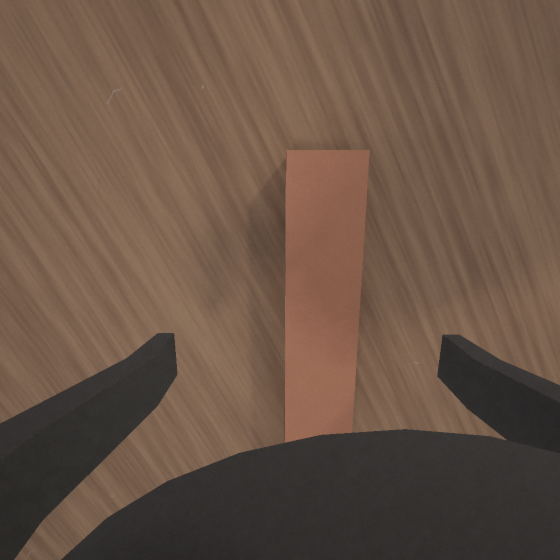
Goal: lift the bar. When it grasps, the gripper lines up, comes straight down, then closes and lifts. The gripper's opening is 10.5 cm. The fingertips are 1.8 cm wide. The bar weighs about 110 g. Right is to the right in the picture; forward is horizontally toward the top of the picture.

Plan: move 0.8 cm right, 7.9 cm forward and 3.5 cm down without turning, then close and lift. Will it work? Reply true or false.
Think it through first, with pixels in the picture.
Open fingertips: [207, 157] and [441, 157]
Their height above the table: 1.3 cm
Way in: clear.
The fingers overlap it by 0.8 cm from their tips.
Width at the pads: 3.4 cm
Once gripped, the pads press on it head-on.
Weight: about 110 g
Center of mass: [319, 335], 8.5 cm horizontally from the middle of where it's gripped
The pads can hold that.
Answer: true

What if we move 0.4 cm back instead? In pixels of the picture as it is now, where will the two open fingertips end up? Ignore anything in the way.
[176, 363] and [438, 365]

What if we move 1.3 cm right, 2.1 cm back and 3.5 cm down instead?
[226, 361] and [427, 362]

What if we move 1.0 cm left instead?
[150, 354] and [413, 355]

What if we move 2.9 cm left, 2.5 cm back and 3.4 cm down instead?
[145, 368] and [345, 369]

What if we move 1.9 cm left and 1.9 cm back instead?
[134, 397] and [388, 398]
